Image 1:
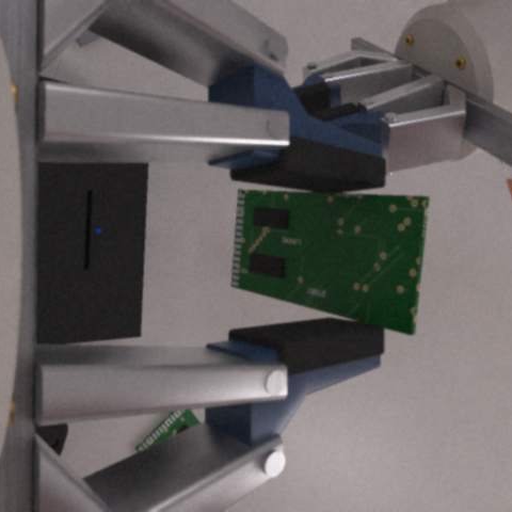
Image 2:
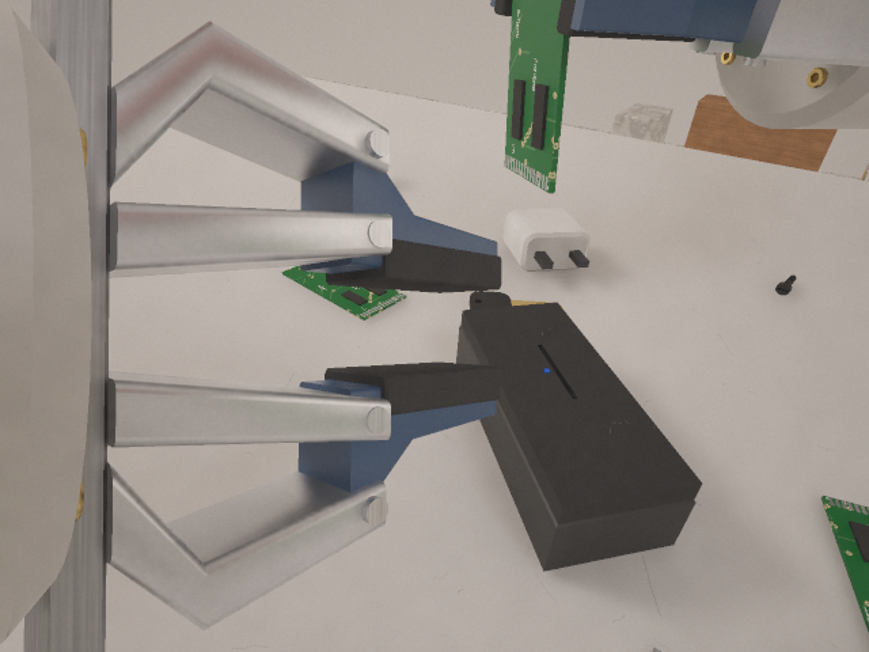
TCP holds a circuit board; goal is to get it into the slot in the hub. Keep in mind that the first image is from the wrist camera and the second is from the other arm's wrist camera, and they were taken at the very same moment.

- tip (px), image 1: [236, 238]
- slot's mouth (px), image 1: [88, 230]
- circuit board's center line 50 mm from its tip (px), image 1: [356, 256]
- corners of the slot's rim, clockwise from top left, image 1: [87, 190], [92, 190], [89, 270], [83, 270]
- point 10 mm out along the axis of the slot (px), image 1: [97, 229]
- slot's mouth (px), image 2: [556, 370]
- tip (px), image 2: [527, 179]
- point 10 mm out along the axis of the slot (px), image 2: [561, 348]
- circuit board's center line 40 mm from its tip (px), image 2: [538, 13]
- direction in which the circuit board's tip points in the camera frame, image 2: [0.02, 0.87, 0.50]
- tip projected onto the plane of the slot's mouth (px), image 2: [497, 373]
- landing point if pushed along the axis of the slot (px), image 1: [142, 237]

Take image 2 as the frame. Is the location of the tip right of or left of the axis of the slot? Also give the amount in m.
left, 0.0202 m

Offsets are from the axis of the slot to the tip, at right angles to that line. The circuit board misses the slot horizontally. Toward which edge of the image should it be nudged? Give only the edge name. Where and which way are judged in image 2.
right

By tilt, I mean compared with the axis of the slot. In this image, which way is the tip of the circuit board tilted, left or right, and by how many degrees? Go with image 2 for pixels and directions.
Right, 5 degrees

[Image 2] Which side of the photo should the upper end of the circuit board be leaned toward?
The right.

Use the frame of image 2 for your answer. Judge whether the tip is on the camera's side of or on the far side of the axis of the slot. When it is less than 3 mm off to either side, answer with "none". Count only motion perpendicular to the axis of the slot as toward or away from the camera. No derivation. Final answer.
camera's side

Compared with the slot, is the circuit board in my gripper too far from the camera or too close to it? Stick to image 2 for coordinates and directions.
It's too close to the camera.

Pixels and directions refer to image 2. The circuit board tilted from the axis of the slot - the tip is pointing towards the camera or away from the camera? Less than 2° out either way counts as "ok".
towards

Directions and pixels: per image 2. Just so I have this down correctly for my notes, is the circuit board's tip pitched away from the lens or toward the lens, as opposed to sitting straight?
Toward

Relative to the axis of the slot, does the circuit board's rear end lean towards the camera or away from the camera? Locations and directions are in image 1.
away

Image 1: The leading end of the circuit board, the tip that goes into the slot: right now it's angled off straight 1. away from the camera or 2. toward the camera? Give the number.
2
